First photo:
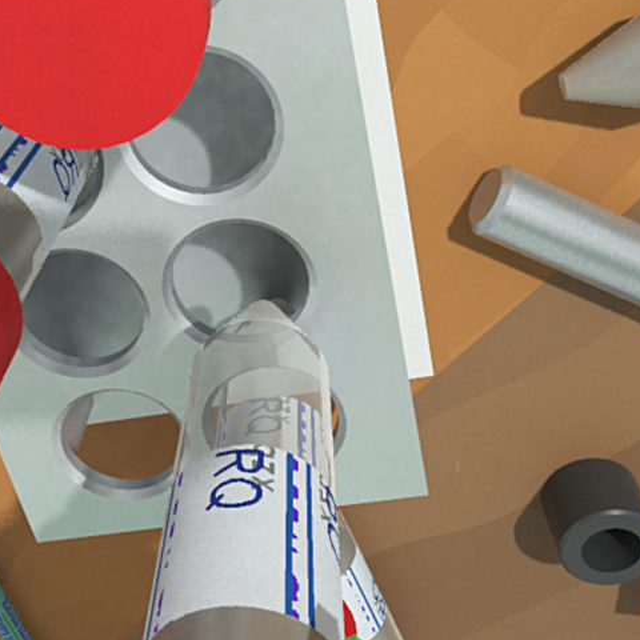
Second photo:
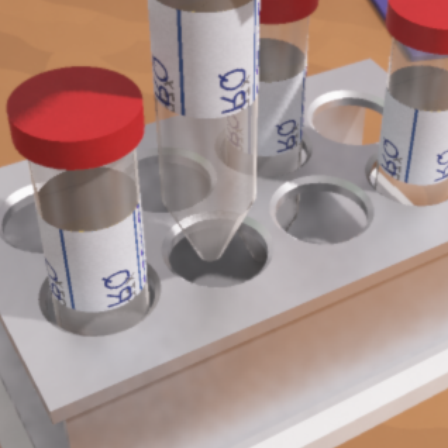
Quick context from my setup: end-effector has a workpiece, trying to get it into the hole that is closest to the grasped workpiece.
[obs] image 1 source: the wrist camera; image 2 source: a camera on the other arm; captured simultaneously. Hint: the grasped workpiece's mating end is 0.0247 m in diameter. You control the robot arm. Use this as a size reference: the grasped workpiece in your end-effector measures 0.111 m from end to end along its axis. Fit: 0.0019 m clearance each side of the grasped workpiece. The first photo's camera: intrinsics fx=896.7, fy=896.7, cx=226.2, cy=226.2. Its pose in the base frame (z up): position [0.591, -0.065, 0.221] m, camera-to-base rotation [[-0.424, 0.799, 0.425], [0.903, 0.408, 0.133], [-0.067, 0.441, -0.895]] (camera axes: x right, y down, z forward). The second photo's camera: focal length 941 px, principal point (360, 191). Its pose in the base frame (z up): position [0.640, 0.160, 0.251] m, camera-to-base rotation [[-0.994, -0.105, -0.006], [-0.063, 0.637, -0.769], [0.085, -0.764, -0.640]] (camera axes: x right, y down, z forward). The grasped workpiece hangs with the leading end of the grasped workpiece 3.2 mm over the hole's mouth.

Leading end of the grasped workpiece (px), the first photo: (263, 313)
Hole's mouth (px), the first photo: (239, 289)
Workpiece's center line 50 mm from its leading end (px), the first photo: (253, 487)
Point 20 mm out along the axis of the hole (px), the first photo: (233, 344)
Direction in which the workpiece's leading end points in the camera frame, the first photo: [0.07, -0.44, 0.90]
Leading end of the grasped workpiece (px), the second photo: (210, 253)
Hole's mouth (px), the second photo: (218, 247)
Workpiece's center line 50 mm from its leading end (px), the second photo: (206, 105)
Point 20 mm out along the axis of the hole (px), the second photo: (217, 194)
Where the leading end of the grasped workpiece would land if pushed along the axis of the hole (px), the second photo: (210, 261)
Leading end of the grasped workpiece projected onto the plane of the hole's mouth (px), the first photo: (263, 304)
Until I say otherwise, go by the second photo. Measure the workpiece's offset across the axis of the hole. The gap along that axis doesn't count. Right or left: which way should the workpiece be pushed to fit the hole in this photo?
It should be pushed to the right.
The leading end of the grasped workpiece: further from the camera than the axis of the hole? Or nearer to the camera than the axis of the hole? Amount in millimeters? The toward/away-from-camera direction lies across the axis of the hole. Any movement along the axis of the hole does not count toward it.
Nearer, 5.7 mm
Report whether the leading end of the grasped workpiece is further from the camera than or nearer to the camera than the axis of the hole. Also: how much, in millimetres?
Nearer, 5.7 mm
